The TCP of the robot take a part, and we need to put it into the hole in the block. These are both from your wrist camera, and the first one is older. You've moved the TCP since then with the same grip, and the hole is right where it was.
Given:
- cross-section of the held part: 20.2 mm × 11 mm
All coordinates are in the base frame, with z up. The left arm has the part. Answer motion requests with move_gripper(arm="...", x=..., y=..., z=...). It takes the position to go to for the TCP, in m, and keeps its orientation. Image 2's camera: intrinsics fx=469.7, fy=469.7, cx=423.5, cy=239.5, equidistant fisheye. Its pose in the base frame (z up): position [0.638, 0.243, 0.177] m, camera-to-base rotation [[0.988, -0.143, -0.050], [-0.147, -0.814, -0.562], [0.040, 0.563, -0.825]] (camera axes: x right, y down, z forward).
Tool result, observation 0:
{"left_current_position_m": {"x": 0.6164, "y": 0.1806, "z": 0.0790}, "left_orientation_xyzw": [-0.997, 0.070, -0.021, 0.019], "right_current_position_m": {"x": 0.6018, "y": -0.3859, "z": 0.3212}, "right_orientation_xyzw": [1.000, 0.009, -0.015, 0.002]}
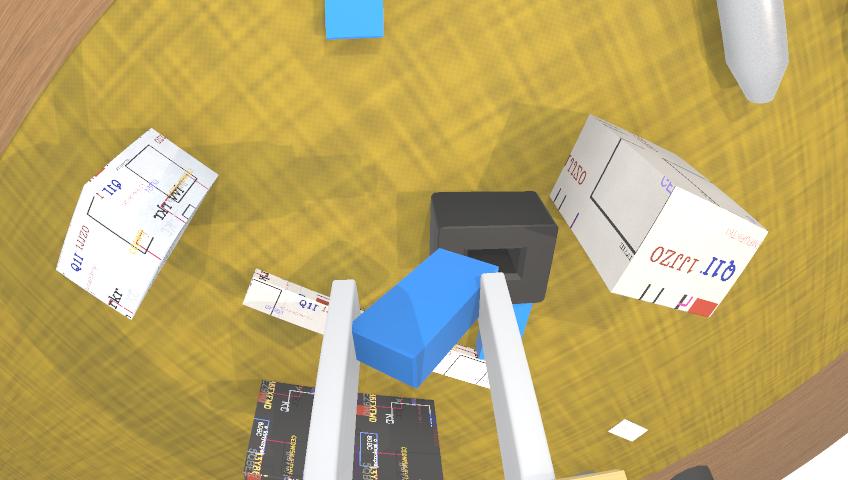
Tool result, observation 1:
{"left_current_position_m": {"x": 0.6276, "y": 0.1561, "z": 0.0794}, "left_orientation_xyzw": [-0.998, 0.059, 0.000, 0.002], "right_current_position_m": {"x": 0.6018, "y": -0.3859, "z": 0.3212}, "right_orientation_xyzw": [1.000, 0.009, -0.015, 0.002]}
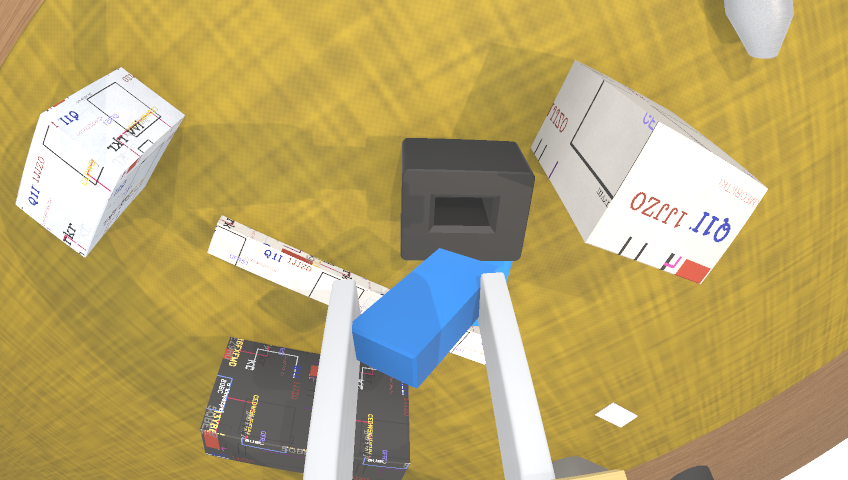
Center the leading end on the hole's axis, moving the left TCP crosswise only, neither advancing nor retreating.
move_gripper(arm="left", x=0.6299, y=0.1551, z=0.0794)
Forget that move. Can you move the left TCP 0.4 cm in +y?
move_gripper(arm="left", x=0.6276, y=0.1601, z=0.0794)
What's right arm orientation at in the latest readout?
[1.000, 0.009, -0.015, 0.002]
